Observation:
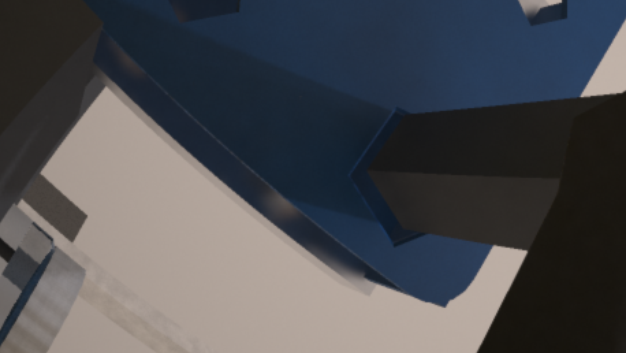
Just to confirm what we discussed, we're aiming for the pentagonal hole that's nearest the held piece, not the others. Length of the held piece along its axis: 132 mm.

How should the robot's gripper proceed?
It's lined up and straight, so push it straight in.

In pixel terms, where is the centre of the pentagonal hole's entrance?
[414, 177]

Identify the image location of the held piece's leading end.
[419, 172]

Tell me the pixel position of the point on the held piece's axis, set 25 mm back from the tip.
[463, 174]

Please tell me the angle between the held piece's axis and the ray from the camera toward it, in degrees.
29

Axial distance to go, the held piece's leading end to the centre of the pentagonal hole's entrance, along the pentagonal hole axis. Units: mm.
2 mm

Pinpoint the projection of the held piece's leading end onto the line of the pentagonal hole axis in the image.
[417, 177]

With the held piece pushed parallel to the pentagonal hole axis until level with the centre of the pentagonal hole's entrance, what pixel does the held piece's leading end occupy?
[416, 171]
